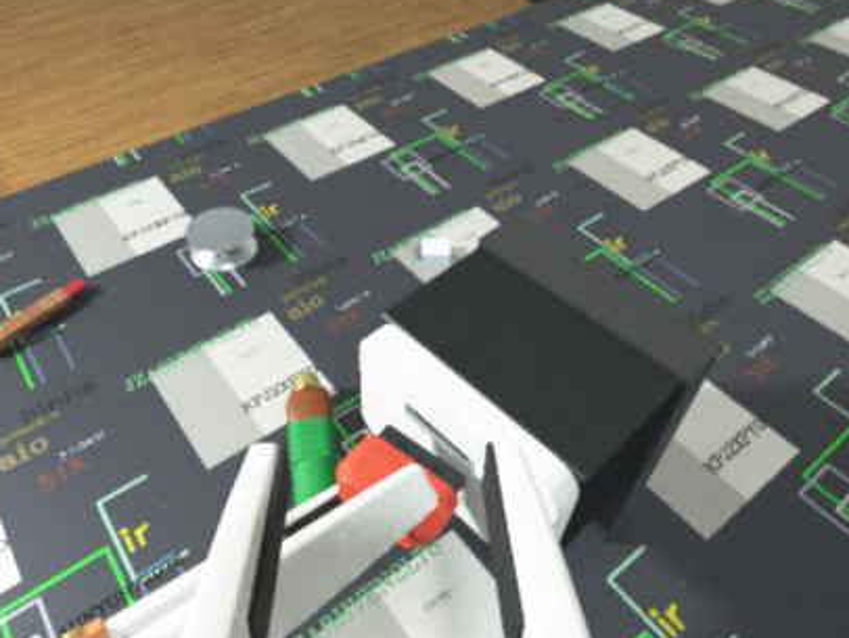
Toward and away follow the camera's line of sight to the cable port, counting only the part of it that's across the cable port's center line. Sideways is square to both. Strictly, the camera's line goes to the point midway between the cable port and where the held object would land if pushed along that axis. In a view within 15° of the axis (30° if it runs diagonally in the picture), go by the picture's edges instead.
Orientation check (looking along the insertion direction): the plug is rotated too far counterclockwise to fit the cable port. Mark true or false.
False
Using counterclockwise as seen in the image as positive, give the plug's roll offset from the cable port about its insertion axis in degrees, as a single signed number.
-5
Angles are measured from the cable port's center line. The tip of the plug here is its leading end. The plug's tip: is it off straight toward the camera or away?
Away, by 19°.
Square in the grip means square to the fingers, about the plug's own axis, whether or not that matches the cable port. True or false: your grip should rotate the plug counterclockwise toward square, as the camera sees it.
False
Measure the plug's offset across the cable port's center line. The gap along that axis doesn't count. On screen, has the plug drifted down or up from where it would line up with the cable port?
Down
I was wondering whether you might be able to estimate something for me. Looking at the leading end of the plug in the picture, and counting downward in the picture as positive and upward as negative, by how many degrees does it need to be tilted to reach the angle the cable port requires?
+8°
